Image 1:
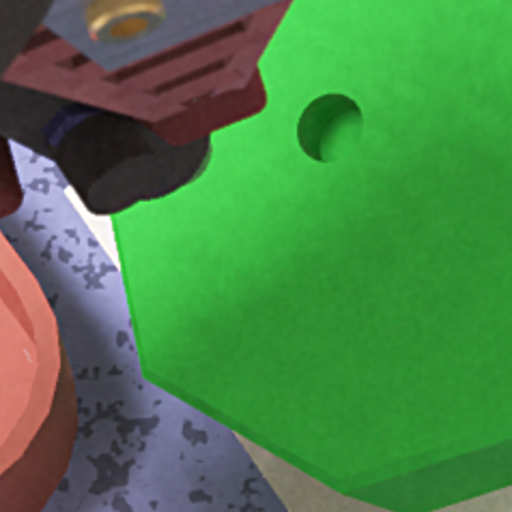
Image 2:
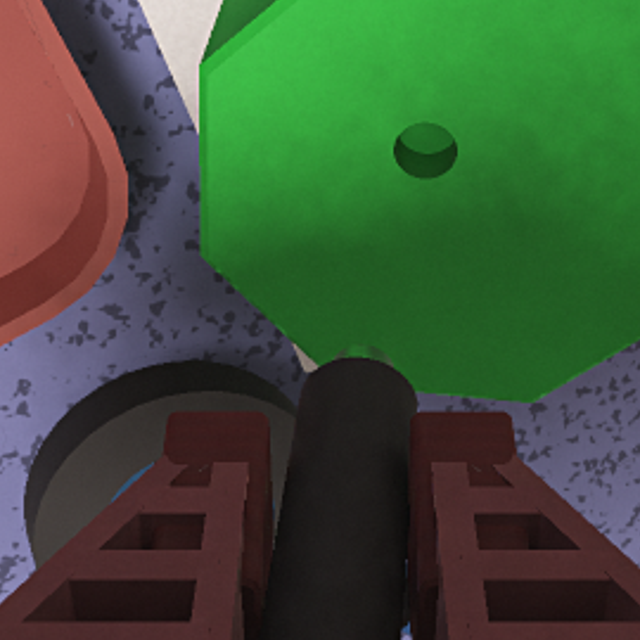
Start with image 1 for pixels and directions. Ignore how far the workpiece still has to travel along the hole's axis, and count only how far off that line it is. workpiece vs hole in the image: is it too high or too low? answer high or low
low

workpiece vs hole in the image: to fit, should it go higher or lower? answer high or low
high

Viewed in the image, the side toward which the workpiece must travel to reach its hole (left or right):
Right

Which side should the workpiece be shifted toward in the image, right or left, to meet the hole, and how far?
Right, 2 mm
